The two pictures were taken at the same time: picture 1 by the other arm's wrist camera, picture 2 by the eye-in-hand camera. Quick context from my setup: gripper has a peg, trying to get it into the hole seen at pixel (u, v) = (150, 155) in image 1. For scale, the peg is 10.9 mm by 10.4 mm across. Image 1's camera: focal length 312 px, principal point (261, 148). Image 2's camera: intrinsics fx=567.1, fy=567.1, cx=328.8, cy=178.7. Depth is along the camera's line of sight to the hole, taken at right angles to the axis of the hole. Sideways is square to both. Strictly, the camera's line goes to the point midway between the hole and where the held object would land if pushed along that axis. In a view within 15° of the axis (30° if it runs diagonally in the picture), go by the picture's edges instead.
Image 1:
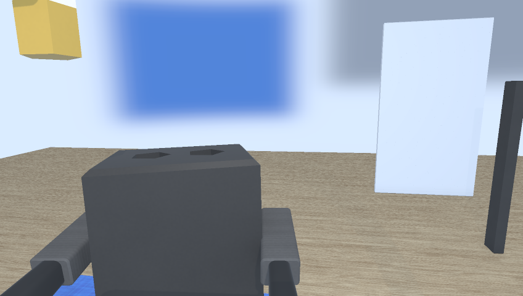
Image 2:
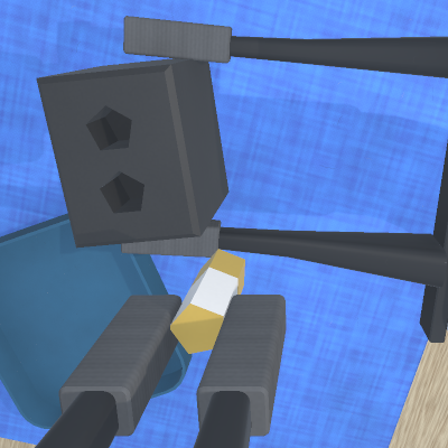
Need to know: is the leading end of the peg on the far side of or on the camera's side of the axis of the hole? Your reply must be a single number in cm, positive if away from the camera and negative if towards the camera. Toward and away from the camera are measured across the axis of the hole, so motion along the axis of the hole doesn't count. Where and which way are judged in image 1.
-2.77

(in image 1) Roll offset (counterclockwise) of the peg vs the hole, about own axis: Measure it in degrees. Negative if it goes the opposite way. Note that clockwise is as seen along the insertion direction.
7

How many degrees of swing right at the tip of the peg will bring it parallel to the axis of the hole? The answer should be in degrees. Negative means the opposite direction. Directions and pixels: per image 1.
0

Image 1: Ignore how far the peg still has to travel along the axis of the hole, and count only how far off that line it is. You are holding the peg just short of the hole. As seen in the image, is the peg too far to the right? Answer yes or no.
No

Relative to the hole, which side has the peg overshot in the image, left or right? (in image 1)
Left
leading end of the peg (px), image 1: (51, 57)
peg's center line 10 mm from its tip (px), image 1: (45, 7)
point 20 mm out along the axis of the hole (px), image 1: (145, 95)
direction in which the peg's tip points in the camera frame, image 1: [0.03, 0.99, 0.16]
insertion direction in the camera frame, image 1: [0.03, 0.99, 0.16]
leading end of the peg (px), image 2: (225, 270)
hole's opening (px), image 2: (123, 193)
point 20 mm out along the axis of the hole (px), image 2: (94, 217)
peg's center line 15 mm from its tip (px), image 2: (211, 300)
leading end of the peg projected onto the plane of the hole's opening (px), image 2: (243, 229)
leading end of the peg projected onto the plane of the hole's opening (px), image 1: (67, 183)
